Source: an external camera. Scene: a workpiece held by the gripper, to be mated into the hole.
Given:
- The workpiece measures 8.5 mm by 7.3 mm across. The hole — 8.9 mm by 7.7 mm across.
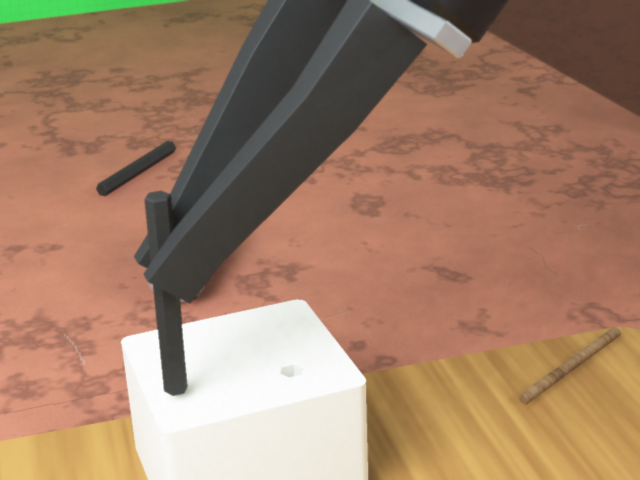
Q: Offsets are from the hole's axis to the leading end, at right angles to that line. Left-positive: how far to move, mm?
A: -40 mm

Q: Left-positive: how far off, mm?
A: 40 mm

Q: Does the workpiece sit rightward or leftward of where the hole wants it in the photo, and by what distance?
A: Leftward, 40 mm

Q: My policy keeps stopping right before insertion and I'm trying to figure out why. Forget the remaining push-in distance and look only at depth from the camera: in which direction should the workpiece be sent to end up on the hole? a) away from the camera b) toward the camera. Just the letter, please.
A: a

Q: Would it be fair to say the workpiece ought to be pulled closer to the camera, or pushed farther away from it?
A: pushed
